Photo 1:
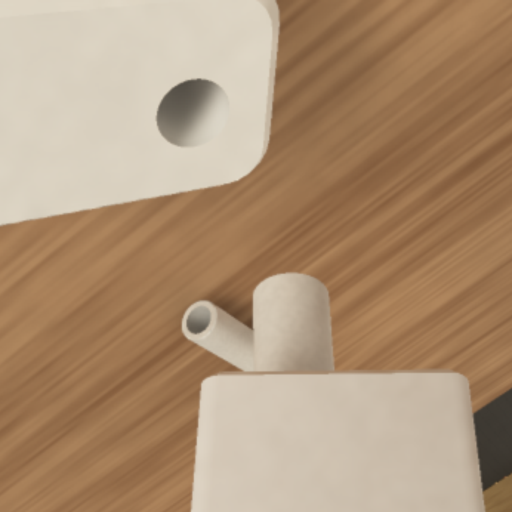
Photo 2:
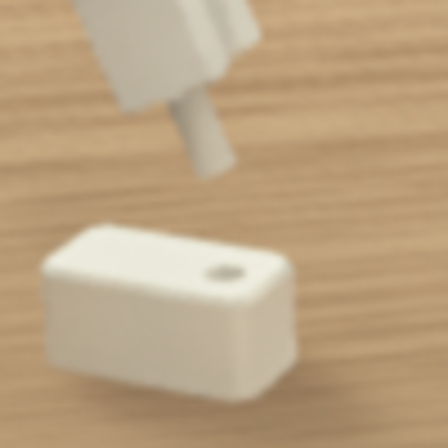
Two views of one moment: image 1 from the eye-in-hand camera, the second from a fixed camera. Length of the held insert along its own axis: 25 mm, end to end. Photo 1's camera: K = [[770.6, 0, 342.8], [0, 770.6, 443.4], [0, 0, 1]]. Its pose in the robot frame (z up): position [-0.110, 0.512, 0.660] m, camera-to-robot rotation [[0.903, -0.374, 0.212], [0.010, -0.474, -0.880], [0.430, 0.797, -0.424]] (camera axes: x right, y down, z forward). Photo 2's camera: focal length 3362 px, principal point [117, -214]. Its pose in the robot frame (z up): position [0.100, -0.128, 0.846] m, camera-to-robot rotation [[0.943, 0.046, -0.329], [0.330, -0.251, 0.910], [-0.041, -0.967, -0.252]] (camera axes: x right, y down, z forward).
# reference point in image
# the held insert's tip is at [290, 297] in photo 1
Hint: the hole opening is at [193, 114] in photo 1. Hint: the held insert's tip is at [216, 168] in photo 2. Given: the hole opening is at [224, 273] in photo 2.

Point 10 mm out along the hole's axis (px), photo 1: [226, 172]
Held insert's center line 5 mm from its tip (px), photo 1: [292, 337]
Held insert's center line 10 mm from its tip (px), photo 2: [196, 122]
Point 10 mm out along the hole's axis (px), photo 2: [222, 225]
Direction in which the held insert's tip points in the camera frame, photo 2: [0.39, 0.91, 0.13]
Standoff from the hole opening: 24.0 mm
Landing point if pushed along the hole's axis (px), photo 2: [220, 284]
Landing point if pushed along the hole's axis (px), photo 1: [209, 151]

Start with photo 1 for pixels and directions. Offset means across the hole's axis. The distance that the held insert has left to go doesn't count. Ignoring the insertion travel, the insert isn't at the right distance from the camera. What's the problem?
It's too far from the camera.

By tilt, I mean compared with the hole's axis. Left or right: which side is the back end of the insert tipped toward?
Left

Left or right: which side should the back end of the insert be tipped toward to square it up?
Right
